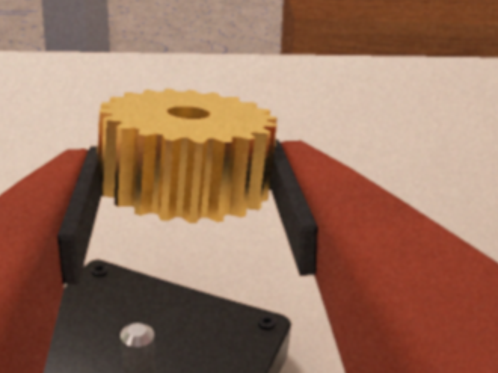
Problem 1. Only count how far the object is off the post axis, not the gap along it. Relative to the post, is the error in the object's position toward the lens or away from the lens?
Toward the lens
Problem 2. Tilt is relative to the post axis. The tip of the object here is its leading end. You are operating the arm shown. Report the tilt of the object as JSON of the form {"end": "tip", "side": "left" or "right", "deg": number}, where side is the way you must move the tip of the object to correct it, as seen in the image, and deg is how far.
{"end": "tip", "side": "right", "deg": 5}
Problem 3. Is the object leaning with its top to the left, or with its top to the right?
Top to the right
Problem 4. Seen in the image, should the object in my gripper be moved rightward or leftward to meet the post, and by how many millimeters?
Leftward, 8.9 mm
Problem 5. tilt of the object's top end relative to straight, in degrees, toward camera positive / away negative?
-11°
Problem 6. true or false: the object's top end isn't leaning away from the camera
false
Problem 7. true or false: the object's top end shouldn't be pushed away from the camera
true
